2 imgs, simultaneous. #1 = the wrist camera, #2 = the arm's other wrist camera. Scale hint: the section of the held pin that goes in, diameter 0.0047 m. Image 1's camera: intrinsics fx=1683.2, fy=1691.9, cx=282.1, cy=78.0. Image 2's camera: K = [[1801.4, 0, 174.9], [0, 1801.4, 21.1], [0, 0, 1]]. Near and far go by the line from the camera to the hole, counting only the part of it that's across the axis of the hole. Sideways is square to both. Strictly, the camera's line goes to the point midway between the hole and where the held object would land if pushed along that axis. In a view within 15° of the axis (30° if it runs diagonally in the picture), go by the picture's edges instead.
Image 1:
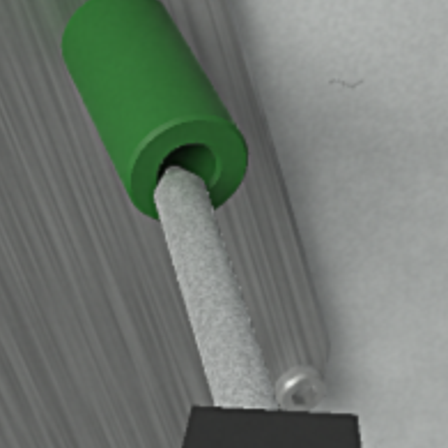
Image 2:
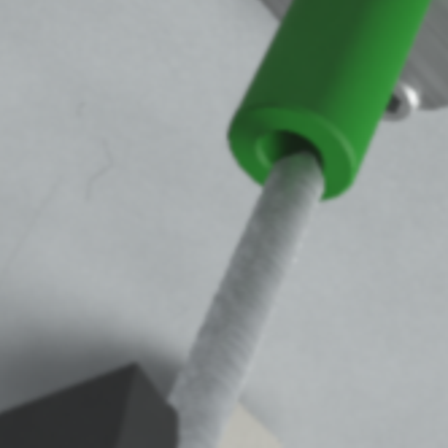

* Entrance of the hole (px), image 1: (188, 171)
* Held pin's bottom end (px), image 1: (173, 173)
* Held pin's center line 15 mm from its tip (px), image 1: (209, 286)
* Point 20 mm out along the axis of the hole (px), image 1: (262, 307)
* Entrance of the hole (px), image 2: (290, 156)
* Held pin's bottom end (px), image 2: (305, 159)
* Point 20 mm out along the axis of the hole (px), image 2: (209, 330)
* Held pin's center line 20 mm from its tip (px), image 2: (238, 317)
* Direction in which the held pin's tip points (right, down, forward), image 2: [0.32, -0.56, 0.77]
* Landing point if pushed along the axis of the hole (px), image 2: (306, 157)
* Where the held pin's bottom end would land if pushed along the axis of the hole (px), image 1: (172, 171)

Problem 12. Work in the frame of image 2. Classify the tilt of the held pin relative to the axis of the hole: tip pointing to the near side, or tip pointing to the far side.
Far side

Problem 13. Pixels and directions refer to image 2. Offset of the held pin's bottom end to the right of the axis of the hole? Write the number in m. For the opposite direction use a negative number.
0.0014

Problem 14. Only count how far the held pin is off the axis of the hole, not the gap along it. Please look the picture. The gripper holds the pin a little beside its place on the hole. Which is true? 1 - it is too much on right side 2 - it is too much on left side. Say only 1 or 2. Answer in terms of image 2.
1

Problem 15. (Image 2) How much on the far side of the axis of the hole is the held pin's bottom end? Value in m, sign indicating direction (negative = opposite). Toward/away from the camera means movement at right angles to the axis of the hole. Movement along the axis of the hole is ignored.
-0.0008

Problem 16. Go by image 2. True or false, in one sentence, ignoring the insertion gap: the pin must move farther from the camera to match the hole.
True, it must move farther from the camera.

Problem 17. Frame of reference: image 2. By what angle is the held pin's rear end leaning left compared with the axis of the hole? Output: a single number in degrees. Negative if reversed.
-1

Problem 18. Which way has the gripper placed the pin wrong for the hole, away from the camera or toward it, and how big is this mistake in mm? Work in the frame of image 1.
Toward the camera, 0.9 mm.

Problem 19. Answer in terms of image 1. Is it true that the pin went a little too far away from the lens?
No

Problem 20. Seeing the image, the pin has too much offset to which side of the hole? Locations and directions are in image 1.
The left
